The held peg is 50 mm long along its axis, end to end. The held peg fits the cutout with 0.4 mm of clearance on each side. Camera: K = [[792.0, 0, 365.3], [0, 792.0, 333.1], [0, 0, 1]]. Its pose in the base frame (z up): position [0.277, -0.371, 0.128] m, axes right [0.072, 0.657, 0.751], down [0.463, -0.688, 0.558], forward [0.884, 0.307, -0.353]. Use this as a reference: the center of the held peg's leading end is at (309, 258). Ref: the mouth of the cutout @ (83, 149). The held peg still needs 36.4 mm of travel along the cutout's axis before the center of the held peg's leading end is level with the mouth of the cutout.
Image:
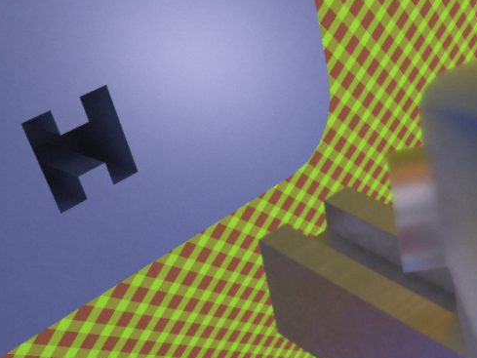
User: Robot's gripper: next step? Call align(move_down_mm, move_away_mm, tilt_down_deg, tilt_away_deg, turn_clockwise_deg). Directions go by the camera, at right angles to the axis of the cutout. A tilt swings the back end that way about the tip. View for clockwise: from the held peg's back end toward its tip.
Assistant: align(-2.6, -2.1, -6, -1, 0)
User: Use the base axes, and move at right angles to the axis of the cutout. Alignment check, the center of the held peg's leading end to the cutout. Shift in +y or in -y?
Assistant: +y
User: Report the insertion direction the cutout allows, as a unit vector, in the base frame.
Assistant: [0.32, -0.09, -0.94]
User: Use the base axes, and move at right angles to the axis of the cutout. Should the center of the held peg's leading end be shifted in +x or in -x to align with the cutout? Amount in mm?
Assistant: 3.0 mm -x
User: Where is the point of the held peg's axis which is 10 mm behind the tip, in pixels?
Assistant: (390, 304)
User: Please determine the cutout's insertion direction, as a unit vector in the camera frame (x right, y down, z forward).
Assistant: [-0.74, -0.32, 0.59]
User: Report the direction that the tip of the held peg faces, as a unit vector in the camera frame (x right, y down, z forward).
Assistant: [-0.71, -0.43, 0.56]
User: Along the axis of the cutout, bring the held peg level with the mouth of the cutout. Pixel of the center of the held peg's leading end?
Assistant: (92, 176)
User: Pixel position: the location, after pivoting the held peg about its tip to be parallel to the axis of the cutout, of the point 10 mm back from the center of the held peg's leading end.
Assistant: (394, 291)
